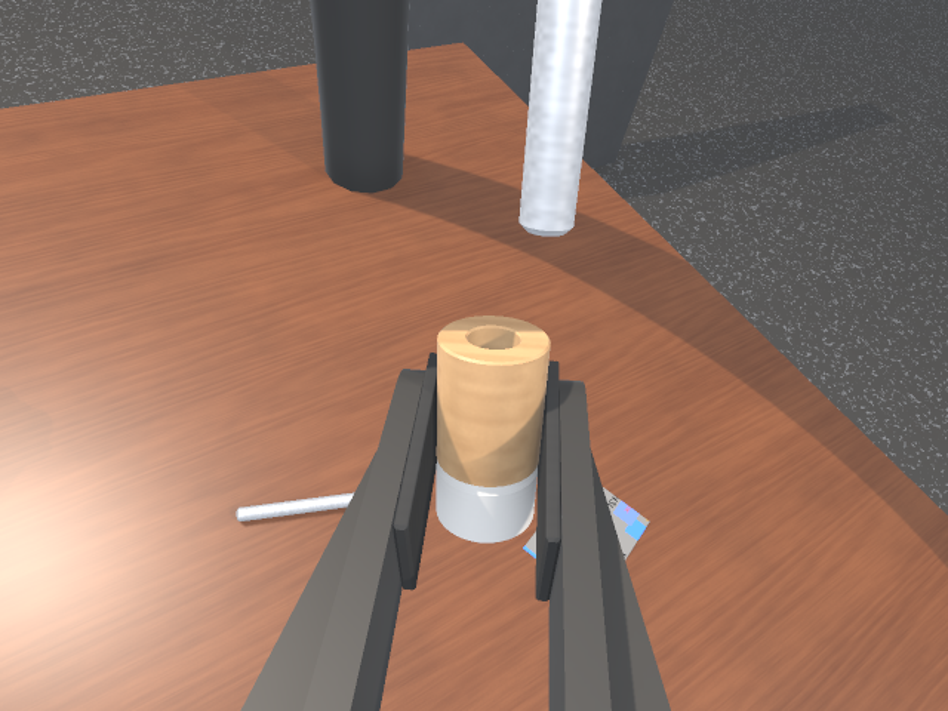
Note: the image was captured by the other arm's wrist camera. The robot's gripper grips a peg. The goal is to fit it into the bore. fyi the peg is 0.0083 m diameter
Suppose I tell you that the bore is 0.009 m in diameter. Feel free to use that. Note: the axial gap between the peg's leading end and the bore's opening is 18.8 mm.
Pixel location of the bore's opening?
x=494, y=337

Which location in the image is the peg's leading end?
x=545, y=230

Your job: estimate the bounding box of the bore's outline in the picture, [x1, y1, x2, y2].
[467, 326, 520, 348]

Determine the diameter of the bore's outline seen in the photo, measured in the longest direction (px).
53 px

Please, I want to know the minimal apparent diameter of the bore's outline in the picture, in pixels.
22 px

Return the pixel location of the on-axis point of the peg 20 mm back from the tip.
x=560, y=88

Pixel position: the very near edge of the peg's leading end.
x=545, y=236

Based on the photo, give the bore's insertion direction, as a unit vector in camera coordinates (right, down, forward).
[-0.04, 0.89, 0.45]

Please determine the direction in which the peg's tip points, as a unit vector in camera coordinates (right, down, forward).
[-0.06, 0.89, 0.46]

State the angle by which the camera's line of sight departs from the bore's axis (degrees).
65°

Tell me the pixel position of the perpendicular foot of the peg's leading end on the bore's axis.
x=499, y=227

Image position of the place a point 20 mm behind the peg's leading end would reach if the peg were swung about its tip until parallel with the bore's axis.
x=558, y=88

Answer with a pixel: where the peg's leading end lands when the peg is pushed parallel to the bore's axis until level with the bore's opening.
x=535, y=341

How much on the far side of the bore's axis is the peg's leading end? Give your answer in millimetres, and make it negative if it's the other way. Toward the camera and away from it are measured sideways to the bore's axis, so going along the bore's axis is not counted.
-0.7

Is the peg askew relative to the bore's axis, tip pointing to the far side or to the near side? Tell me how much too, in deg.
0°

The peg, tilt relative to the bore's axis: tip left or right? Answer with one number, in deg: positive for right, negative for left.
-1
